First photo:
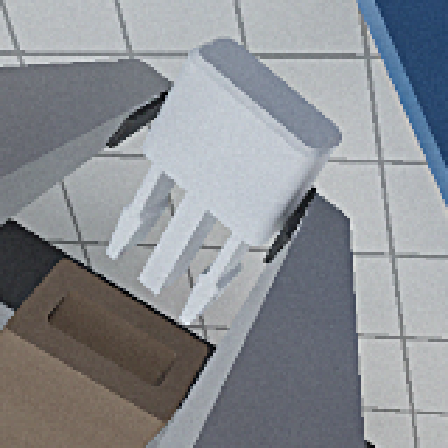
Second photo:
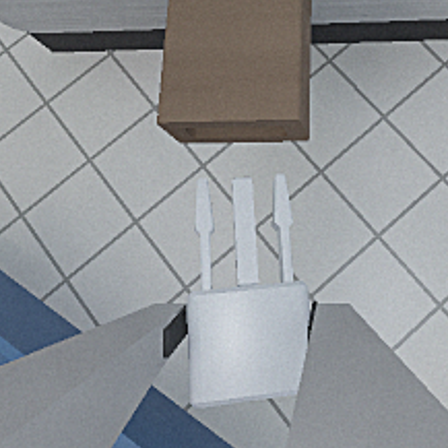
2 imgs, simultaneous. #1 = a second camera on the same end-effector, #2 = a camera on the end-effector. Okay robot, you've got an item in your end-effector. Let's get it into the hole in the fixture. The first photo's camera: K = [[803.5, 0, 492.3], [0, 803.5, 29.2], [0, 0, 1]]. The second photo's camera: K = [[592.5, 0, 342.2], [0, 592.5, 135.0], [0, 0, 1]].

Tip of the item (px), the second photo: (241,180)

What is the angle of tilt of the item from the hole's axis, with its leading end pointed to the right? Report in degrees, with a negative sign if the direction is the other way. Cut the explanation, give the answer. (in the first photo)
6

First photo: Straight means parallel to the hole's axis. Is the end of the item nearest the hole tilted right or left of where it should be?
right

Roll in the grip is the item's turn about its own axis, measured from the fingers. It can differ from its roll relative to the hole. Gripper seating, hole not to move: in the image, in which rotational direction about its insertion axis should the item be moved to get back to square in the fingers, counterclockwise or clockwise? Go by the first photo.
Counterclockwise

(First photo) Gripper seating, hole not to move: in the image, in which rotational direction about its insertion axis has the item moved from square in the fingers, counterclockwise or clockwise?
Clockwise
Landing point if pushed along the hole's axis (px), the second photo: (243,142)

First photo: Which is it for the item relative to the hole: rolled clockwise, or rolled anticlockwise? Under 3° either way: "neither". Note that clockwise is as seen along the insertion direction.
Clockwise
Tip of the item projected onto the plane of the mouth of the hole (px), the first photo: (138,305)
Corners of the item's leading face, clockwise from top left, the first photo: (105,252), (136,231), (215,302), (187,326)
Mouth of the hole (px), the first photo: (114,337)
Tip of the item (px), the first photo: (161,277)
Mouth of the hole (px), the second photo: (236,132)
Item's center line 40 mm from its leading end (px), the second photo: (252,369)
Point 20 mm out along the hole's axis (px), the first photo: (168,271)
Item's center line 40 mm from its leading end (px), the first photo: (254,117)
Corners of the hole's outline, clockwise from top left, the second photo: (182,128), (282,126), (288,136), (193,138)

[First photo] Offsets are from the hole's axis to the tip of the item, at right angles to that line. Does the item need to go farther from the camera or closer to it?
Closer to the camera, by 7.5 mm.

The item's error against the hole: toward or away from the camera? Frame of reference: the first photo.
Away
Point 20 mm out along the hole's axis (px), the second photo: (231,224)
